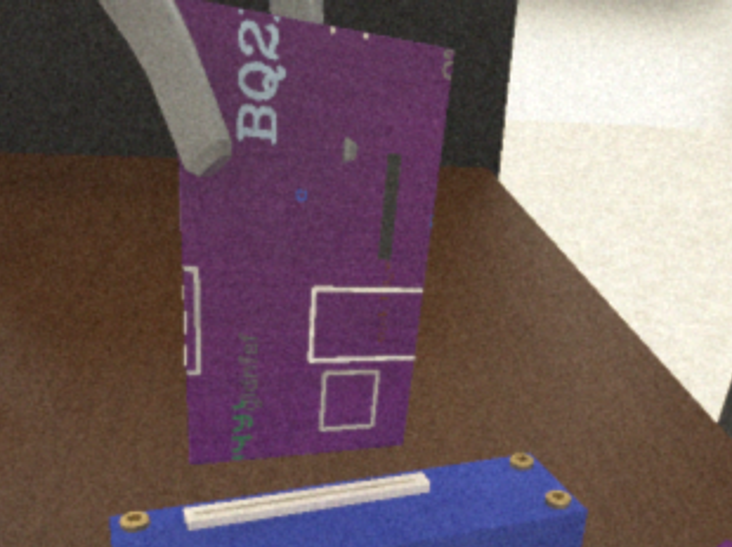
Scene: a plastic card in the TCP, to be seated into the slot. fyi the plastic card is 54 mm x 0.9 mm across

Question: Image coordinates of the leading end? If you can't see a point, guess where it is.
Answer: (303, 454)
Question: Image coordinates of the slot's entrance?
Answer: (311, 495)
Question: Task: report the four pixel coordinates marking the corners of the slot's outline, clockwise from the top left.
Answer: (197, 511), (414, 478), (416, 481), (198, 515)
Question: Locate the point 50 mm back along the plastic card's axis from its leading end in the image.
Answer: (315, 235)
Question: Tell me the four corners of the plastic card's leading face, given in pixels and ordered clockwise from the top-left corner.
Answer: (195, 463), (396, 444), (397, 446), (196, 465)
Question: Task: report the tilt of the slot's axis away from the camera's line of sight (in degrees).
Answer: 60 deg
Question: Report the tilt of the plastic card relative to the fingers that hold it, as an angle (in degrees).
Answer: 36 deg
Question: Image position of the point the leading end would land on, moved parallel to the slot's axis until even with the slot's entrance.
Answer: (305, 482)
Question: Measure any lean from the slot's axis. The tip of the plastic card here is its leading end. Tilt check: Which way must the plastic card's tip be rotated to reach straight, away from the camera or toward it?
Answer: The tip must be rotated 2° away from the camera.
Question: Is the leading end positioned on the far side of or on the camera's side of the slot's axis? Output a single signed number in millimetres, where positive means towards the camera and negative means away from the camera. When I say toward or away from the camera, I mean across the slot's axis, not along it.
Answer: -6.8
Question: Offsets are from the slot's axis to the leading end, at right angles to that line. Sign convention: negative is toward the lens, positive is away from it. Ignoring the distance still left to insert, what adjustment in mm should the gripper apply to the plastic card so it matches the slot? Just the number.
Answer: -6.8
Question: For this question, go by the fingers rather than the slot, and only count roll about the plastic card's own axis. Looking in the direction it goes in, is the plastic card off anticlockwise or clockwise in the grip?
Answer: clockwise
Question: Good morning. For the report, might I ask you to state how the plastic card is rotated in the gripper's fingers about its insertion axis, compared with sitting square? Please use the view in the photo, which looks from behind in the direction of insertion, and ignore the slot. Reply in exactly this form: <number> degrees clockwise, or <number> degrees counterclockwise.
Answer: 23 degrees clockwise
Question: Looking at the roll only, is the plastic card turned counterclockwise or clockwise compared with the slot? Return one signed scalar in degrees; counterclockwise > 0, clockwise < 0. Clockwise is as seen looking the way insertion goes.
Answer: 8
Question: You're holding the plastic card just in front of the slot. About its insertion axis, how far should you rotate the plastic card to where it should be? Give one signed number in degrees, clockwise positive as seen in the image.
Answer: +8°
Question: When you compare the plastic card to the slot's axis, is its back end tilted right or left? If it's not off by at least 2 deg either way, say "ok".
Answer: Right
